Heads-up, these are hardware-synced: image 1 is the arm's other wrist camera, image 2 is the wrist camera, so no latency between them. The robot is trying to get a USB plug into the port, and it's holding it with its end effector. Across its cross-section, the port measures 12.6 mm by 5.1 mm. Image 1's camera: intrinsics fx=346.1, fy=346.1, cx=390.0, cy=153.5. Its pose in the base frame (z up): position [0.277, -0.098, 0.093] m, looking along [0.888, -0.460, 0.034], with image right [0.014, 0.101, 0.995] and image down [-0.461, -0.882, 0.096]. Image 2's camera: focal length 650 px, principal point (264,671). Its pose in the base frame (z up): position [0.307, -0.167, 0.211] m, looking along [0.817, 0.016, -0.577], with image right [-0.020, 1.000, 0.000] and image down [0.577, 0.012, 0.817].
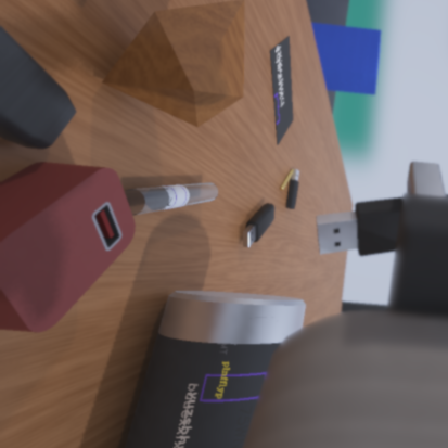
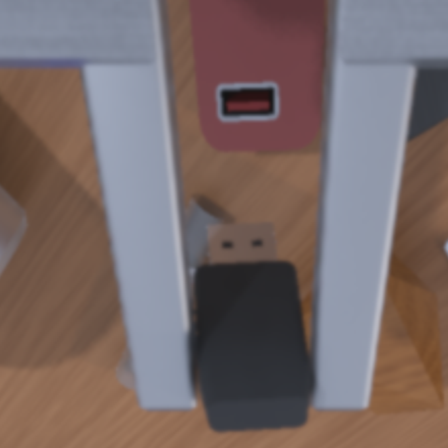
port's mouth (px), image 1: (107,226)
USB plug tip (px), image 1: (317,235)
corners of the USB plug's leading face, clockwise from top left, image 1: (315,215), (319,244), (319,254), (316,224)
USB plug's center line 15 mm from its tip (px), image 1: (366,228)
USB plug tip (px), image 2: (240,234)
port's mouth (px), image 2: (248,102)
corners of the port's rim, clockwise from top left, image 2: (219,88), (275,86), (275,115), (221,117)
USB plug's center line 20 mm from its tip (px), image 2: (248,313)
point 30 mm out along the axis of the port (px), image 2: (245,147)
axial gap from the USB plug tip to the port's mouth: 59.1 mm
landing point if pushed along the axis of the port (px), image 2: (245,127)
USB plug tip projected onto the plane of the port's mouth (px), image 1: (119,217)

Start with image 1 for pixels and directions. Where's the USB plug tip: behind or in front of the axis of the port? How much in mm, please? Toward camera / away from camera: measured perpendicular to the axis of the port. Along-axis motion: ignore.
3.8 mm behind

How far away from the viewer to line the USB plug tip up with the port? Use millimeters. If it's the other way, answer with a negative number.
-3.8

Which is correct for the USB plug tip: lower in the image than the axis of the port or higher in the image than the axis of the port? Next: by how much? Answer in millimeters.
2.8 mm higher

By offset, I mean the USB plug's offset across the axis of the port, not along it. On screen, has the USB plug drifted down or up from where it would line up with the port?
Up

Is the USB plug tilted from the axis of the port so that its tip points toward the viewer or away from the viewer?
toward

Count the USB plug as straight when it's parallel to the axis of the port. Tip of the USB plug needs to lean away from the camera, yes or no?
Yes

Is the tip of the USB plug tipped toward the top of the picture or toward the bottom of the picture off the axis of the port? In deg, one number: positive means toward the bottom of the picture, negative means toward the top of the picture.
13

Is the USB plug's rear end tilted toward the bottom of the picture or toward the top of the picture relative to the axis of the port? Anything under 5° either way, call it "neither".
up

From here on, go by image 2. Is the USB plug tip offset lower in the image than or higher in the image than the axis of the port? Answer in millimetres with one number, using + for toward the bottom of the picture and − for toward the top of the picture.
4.7

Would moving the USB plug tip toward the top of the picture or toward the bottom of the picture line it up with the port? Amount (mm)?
4.7 mm up
